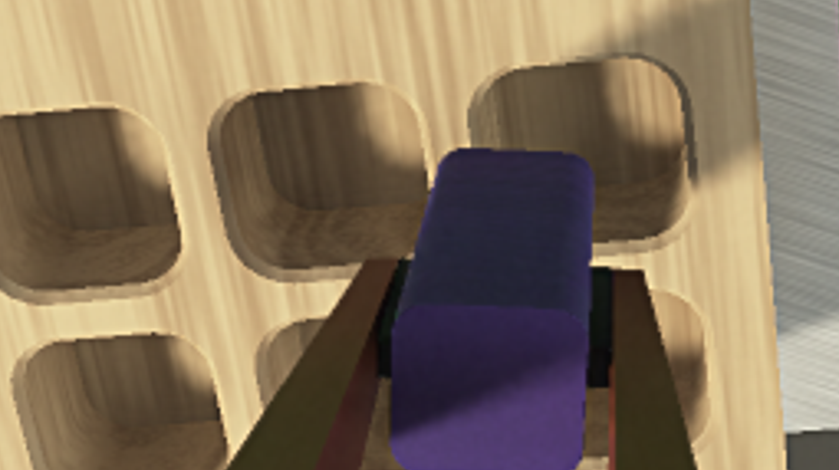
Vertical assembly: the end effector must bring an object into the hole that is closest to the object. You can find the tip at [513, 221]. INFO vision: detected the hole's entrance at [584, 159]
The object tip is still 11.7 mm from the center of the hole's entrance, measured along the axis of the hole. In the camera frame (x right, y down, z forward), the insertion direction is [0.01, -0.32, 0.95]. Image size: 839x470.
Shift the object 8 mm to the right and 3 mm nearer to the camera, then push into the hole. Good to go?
No. Swing the object's rear end 3° further from the camera, pivoting on its tip. Roll it 9° anticlockwise, as seen from its rear end. Then make that move, and guide it straight in.

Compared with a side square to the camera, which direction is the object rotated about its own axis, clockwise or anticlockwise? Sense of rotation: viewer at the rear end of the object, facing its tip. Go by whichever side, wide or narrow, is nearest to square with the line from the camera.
anticlockwise
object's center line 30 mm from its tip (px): [493, 359]
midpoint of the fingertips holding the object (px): [506, 278]
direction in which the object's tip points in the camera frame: [0.00, -0.27, 0.96]
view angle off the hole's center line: 27°
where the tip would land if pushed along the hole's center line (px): [520, 175]
